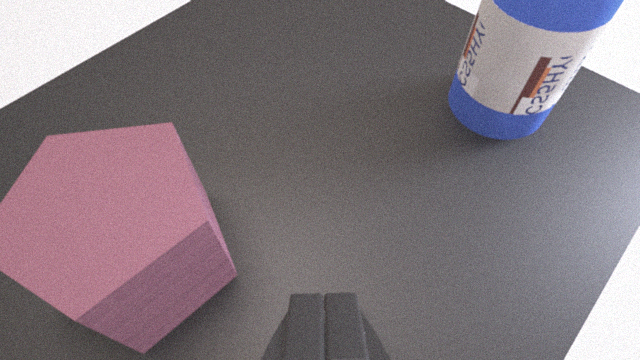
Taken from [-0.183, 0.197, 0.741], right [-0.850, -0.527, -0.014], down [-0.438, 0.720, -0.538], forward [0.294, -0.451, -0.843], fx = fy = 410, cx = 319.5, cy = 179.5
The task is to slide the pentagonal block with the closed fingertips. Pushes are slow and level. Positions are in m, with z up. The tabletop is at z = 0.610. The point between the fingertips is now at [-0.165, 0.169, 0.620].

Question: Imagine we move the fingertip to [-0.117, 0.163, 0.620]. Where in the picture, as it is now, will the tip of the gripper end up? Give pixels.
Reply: [209, 213]

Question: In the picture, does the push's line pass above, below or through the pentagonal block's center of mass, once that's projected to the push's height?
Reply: Above it

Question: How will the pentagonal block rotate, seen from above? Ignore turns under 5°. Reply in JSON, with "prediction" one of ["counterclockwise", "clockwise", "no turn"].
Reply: {"prediction": "counterclockwise"}

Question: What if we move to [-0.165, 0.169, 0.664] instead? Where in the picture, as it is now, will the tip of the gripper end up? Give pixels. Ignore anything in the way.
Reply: [322, 245]
